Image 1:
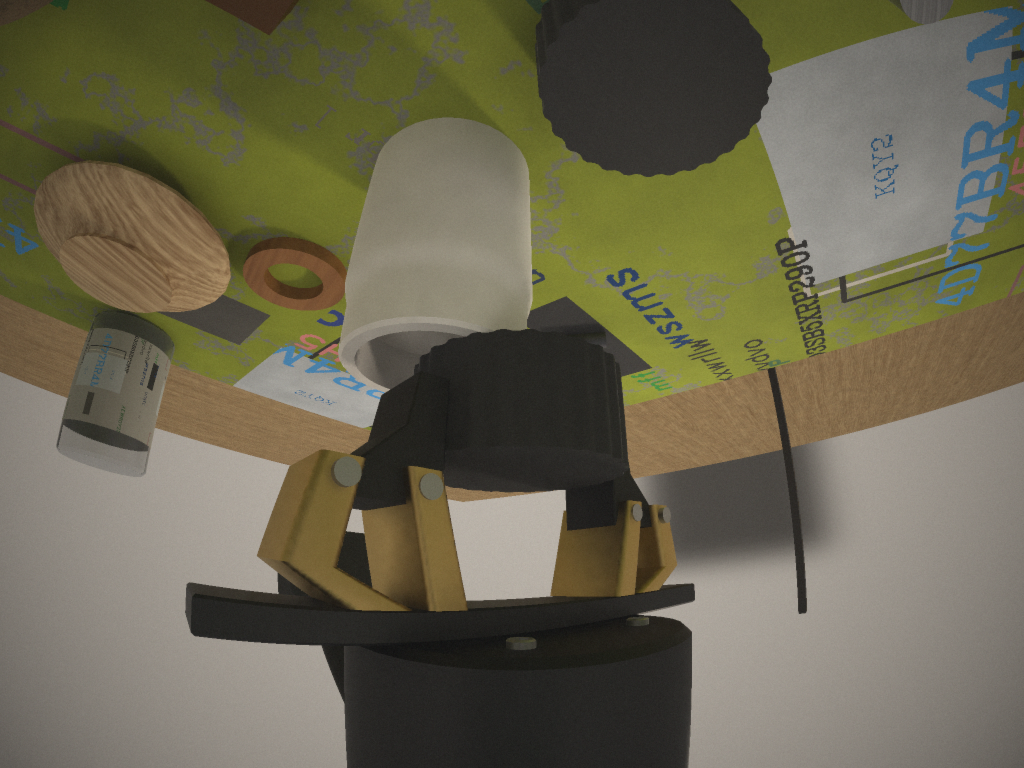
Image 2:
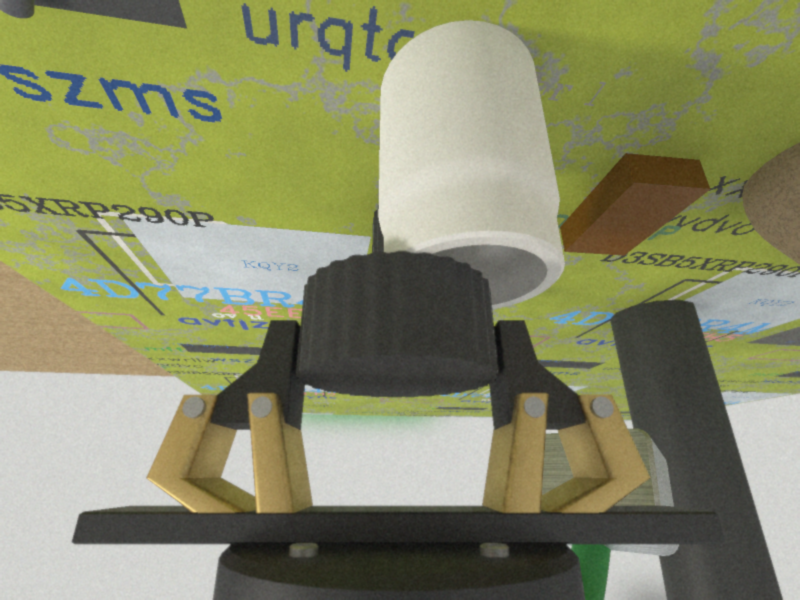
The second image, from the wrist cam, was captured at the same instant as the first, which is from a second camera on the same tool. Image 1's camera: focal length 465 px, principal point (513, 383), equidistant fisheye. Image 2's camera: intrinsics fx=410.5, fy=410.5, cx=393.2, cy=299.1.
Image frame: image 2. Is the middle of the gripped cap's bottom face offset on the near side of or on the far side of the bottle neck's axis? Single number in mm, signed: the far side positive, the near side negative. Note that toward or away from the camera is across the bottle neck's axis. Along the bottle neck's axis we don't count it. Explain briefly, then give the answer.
Image 2: leading end at (396, 295), bottle neck at (471, 281)
Image 1: leading end at (517, 379), bottle neck at (431, 369)
Let g be the gap along the axis, d the offset away from image 2's camera, and s the offset to the right in image 2
s ≈ -19.8 mm
In image 2 it looks 2.2 mm out along the axis: 0.91 g + 0.42 d + 0.04 s = 2.2
In image 1 it looks 0.9 mm out along the axis: 0.91 g - 0.37 d - 0.17 s = 0.9
Solving: g = 0.1 mm, d = 6.9 mm
So: 6.9

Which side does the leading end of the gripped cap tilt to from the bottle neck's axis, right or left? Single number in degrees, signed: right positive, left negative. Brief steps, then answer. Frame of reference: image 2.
Leading end at (396, 295)
20 mm back along its center line: (397, 367)
If it were straight, that would be at (397, 367)
The difference has a component of 0.0 px right
At about 3.87 px/mm, that's 0.0 / 3.87 = 0.0 mm
Its back end leans asin(0.0 / 20) = 0° that way
So: 0

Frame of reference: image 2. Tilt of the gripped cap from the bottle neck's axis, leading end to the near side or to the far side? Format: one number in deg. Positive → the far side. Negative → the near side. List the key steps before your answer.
If it were straight, the gripped cap would be seen about 67° from end-on
It's seen about 67° from end-on
Its back end leans 67 - 67 = 0°
So: 0
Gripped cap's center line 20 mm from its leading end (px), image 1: (517, 459)
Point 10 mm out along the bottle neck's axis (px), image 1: (429, 409)
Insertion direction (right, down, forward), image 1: [0.00, -0.92, 0.39]
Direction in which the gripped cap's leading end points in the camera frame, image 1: [0.00, -0.92, 0.39]
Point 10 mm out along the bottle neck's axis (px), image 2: (474, 318)
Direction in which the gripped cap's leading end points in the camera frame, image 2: [0.00, -0.92, 0.39]
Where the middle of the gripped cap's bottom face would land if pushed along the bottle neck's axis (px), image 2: (396, 295)
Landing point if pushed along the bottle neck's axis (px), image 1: (517, 379)
